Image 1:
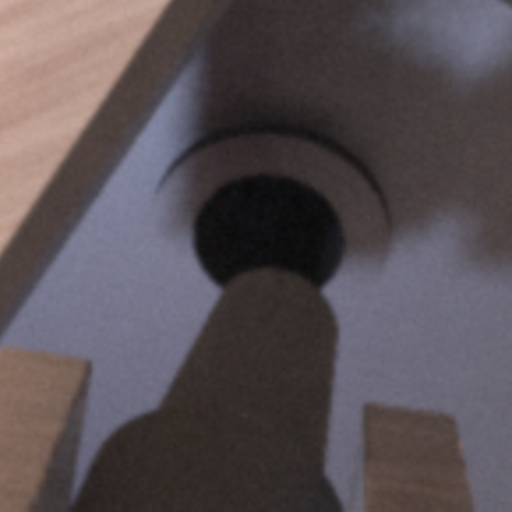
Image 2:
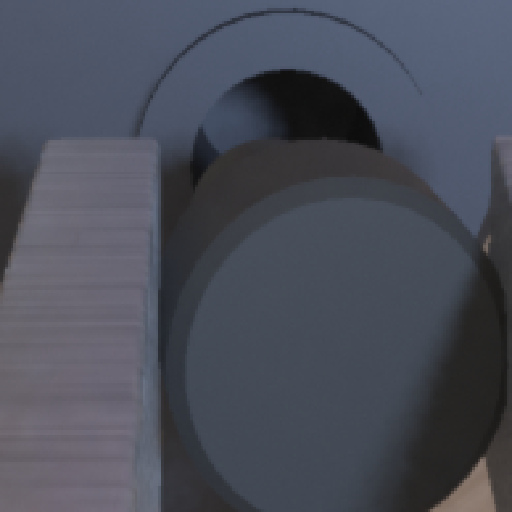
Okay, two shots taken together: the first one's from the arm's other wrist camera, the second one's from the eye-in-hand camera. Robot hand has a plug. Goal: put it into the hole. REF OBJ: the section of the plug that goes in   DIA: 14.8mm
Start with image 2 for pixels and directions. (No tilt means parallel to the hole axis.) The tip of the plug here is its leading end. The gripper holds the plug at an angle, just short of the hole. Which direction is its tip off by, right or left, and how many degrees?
Left, 7.3 degrees
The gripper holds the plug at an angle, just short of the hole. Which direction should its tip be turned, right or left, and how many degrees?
Right, 7.3 degrees
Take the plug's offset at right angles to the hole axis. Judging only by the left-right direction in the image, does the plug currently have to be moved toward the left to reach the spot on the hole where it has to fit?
No
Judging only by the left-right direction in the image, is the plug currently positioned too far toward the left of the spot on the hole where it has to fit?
Yes
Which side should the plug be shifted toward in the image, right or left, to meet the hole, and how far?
Right, 1.9 mm
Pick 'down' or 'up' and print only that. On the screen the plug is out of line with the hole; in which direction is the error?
down
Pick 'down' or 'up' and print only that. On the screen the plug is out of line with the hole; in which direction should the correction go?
up
